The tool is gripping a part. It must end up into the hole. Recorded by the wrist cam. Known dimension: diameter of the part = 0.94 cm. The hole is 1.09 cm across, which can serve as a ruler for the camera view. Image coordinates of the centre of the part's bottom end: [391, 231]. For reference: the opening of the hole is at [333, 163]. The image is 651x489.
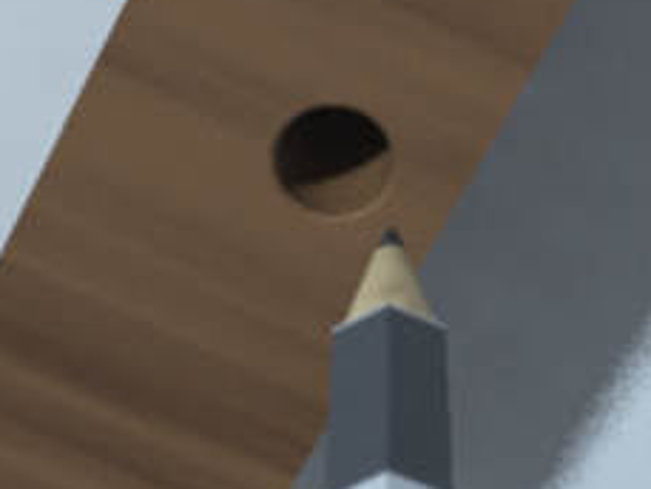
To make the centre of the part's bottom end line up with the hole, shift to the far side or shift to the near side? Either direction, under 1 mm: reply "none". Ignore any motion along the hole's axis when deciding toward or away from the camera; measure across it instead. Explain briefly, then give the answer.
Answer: Leading end at [391, 231], hole at [333, 163]
Gap along the axis ≈ 20.0 mm
Pushed straight in, it lands at [393, 139]
Its miss has a component of 28.1 px to the near side
Scale that way ≈ 10.18 px/mm
Offset = 28.1 / 10.18 = 2.8 mm
Answer: Far side
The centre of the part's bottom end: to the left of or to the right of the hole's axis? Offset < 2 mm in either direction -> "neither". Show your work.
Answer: Leading end at [391, 231], hole at [333, 163]
Gap along the axis ≈ 20.0 mm
Pushed straight in, it lands at [393, 139]
Its miss has a component of 57.6 px right
Scale that way ≈ 10.97 px/mm
Offset = 57.6 / 10.97 = 5.3 mm
Answer: Right
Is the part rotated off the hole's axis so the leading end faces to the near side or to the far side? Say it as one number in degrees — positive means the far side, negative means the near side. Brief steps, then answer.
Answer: If it were straight, the part would be seen about 25° from end-on
It's seen about 37° from end-on
Its tail end leans 37 - 25 = 12° to the far side, so its leading end points to the near side
Answer: -12
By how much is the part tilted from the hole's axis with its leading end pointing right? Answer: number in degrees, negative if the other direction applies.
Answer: -1
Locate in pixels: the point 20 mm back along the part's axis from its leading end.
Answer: [390, 403]
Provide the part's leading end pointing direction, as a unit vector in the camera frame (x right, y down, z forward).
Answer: [0.01, -0.51, 0.86]
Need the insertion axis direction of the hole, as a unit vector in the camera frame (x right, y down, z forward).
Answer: [0.01, -0.32, 0.95]
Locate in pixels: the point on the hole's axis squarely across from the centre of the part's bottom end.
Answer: [324, 259]
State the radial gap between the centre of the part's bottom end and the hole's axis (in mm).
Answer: 5.9 mm
